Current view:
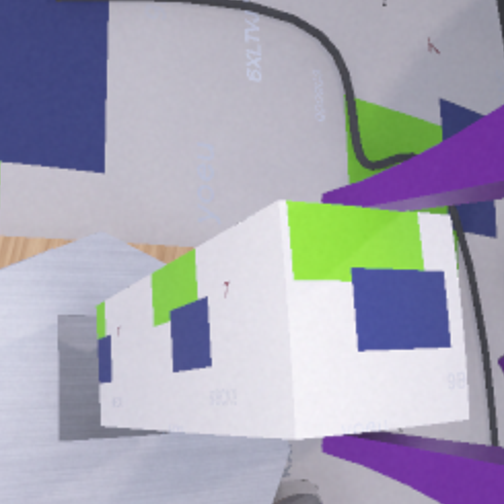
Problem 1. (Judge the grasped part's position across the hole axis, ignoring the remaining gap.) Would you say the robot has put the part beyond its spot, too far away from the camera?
Yes
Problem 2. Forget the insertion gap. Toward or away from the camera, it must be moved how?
Toward the camera
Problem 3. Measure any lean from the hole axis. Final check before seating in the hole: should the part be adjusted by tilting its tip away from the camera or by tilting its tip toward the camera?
It should be adjusted by tilting its tip 9° toward the camera.
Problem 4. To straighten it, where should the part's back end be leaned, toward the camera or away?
It should be leaned away from the camera.
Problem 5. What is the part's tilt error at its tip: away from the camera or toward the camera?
The tip is off by 9° away from the camera.
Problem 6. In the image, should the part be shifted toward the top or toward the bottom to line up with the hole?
Toward the bottom
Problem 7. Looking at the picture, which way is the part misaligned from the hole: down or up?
Up
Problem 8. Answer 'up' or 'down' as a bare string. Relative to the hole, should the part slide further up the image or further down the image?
down
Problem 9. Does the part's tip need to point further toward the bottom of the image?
No
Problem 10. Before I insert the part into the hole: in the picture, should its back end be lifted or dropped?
Dropped
